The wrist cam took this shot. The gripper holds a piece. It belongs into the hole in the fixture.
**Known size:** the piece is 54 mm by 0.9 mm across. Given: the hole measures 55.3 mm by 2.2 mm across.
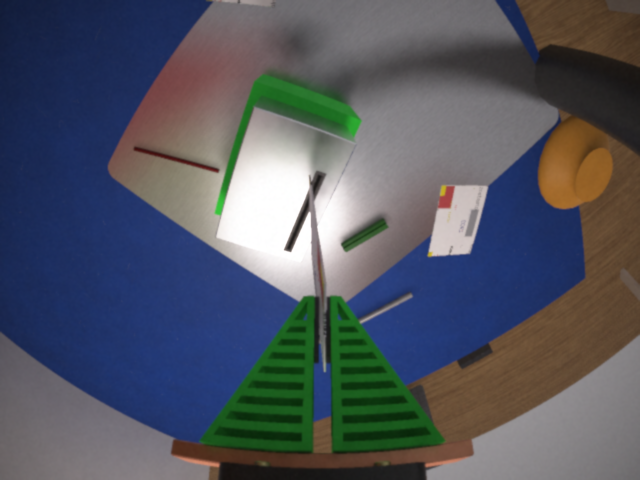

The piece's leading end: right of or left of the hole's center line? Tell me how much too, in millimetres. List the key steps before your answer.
Tip at (310, 217), hole at (303, 215)
Gap along the axis ≈ 6.9 mm
Pushed straight in, it lands at (310, 211)
Its miss has a component of 7.4 px right
Scale that way ≈ 1.66 px/mm
Offset = 7.4 / 1.66 = 4.5 mm
Final answer: right, 4.5 mm
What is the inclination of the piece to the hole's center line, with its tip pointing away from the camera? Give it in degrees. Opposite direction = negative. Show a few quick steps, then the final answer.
If it were straight, the piece would be seen about 31° from end-on
It's seen about 31° from end-on
Its tail end leans 31 - 31 = 0°
Final answer: 0
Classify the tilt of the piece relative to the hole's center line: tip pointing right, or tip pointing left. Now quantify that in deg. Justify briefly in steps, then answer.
Tip at (310, 217)
50 mm back along its center line: (317, 273)
If it were straight, that would be at (315, 272)
The difference has a component of 2.3 px right
At about 2.19 px/mm, that's 2.3 / 2.19 = 1.1 mm
Its tail end leans asin(1.1 / 50) = 1° that way, so its tip points left
Final answer: left, 1 deg
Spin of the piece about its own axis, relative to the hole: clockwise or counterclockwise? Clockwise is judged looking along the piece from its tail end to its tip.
counterclockwise
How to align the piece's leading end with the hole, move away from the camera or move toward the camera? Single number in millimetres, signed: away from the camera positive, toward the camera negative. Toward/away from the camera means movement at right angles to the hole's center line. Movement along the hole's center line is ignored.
2.4
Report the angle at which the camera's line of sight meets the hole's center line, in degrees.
30 deg
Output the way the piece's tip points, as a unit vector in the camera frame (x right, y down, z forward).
[-0.09, -0.57, 0.82]
